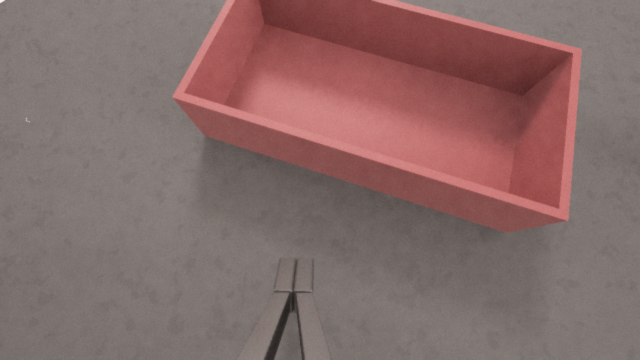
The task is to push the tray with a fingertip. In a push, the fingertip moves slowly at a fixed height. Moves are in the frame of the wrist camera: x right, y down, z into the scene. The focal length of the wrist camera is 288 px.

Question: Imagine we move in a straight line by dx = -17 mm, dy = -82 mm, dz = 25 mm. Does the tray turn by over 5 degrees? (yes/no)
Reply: yes
